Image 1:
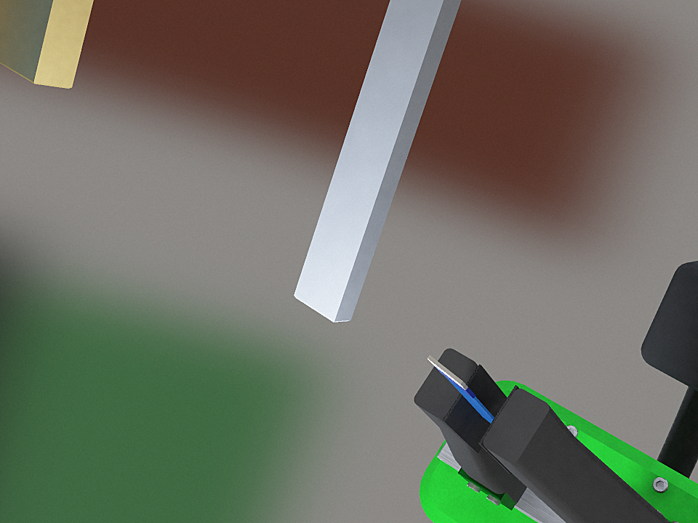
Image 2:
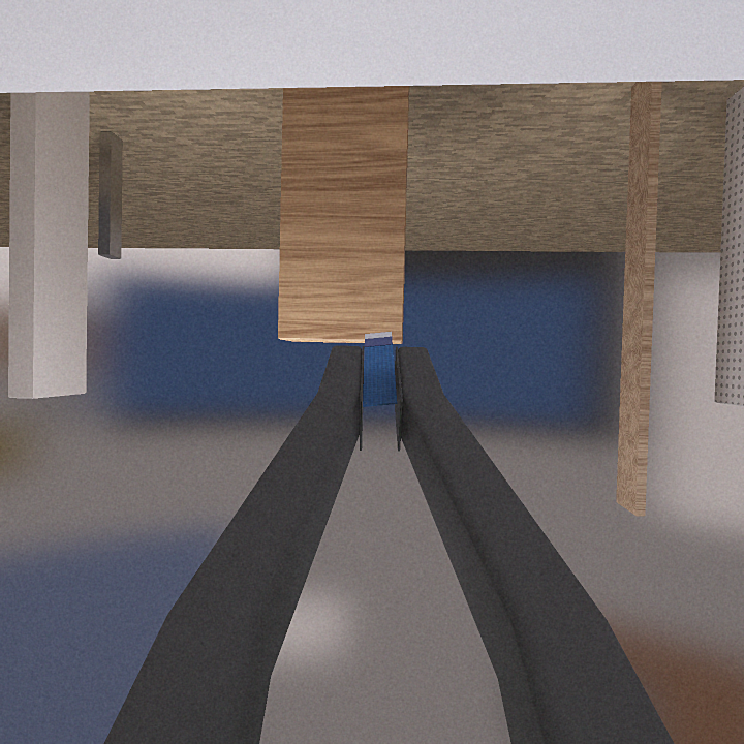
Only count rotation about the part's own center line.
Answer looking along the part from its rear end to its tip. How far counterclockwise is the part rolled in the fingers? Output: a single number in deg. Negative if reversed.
7
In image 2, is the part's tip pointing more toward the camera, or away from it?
Away
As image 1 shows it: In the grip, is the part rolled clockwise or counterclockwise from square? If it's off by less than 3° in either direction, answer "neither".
Clockwise
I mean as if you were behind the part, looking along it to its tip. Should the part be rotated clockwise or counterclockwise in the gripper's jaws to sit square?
Clockwise
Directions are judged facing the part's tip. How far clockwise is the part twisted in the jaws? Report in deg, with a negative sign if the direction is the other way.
7
